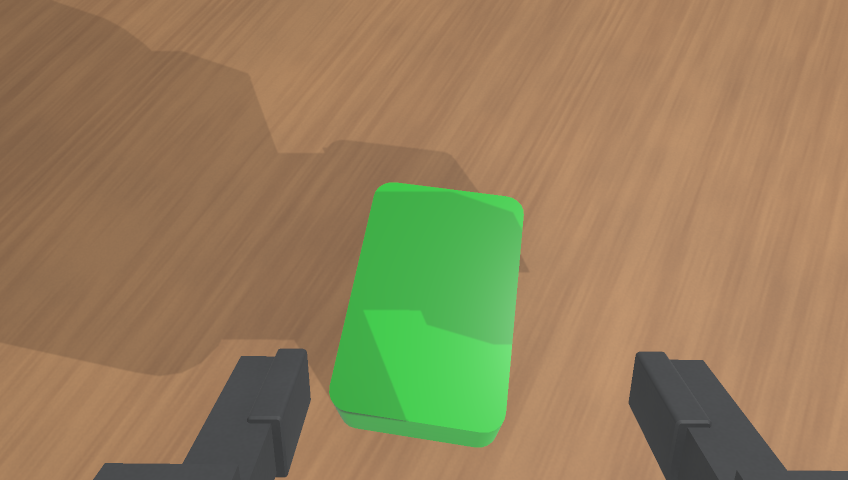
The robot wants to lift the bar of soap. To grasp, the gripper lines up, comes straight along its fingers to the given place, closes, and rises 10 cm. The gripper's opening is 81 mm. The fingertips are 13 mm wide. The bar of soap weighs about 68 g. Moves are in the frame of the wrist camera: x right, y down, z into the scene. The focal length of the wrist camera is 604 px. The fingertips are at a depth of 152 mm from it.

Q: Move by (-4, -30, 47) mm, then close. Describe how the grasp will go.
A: It's held firmly, and lifts cleanly.
